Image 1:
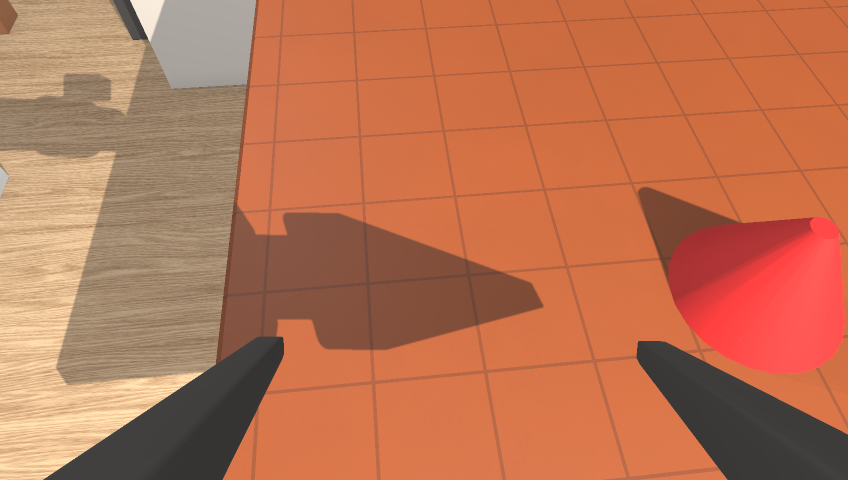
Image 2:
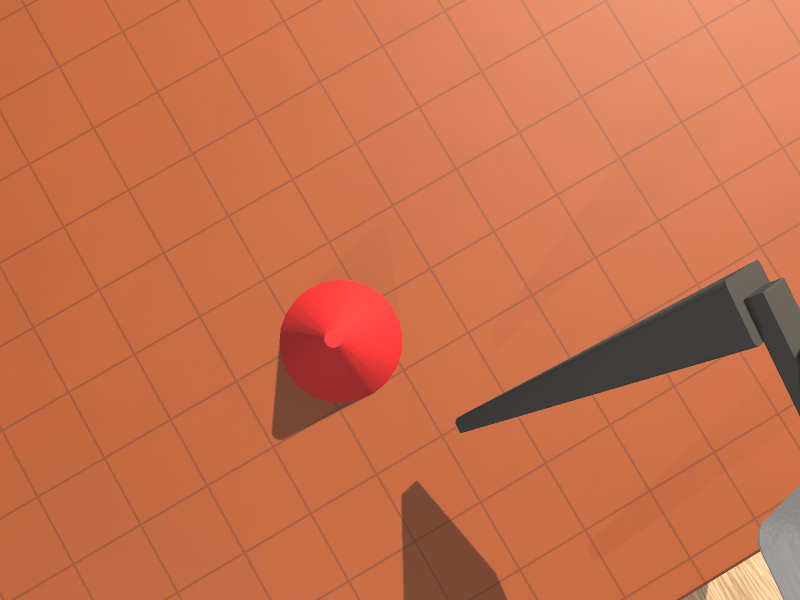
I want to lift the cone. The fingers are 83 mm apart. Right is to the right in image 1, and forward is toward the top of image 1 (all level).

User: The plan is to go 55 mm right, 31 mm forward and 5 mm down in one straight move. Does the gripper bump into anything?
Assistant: Yes.
